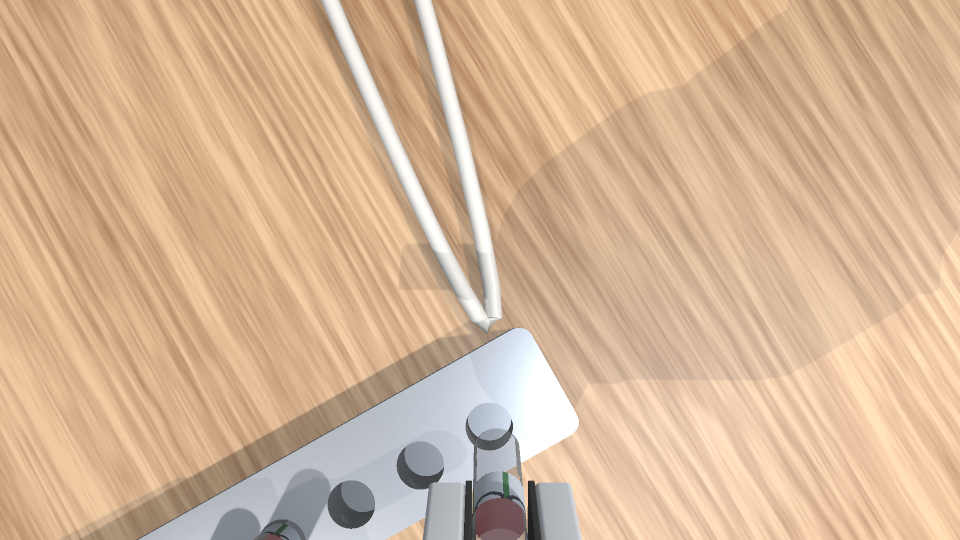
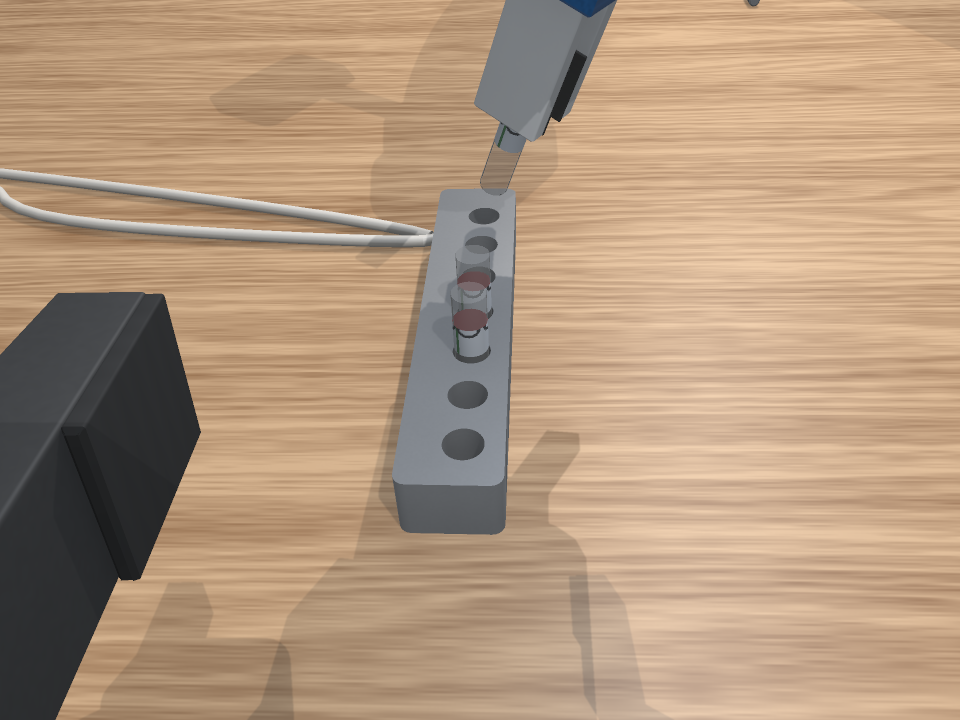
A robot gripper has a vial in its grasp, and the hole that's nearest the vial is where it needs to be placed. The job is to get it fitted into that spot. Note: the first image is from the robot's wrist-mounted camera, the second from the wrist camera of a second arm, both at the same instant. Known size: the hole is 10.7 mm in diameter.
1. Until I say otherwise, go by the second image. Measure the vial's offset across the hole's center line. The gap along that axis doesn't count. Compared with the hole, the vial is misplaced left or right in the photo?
Right
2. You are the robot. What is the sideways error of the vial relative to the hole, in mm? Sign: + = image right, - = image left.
+3.3 mm
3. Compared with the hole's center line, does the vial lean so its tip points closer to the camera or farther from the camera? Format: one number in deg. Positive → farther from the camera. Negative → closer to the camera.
10.6
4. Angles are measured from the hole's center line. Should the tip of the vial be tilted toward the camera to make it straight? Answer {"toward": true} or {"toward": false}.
{"toward": true}
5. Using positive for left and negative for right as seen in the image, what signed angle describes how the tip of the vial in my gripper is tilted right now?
17.2°
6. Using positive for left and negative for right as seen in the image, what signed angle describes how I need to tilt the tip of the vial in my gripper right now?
-17.2°
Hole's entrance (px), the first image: (489, 426)
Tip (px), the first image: (496, 446)
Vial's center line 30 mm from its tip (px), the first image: (499, 529)
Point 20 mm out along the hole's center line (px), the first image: (488, 438)
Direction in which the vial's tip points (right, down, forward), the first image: [0.00, -0.28, 0.96]
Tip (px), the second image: (492, 186)
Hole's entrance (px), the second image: (484, 215)
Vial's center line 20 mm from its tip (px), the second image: (510, 138)
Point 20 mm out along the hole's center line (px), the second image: (482, 163)
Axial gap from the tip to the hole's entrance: 11.3 mm
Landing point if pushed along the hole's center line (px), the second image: (493, 215)
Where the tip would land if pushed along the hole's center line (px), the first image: (496, 439)
